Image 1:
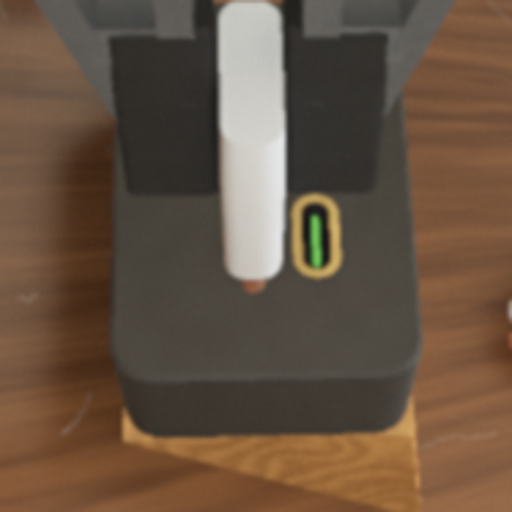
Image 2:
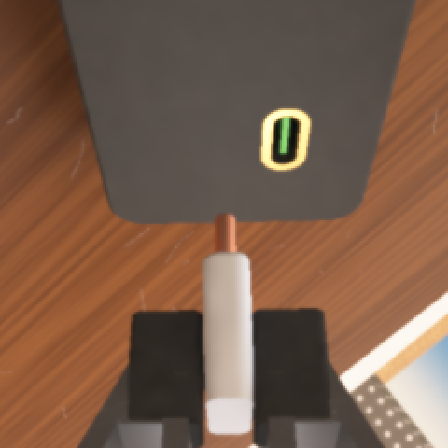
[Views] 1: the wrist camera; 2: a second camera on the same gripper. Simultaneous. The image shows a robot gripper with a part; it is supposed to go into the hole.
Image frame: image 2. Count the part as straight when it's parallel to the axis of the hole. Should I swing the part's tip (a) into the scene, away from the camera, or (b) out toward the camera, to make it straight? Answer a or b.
a
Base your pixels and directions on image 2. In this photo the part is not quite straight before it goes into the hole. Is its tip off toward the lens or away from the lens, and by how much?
Toward the lens, 2°
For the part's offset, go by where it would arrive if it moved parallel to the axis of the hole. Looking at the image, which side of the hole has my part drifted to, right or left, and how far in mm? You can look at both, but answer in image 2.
Left, 7.6 mm
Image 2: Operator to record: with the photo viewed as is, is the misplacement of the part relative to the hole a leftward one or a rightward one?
Leftward
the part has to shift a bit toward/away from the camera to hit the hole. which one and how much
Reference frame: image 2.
toward, 7.8 mm
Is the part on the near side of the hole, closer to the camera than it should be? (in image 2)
No
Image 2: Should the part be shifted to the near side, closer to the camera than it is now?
Yes
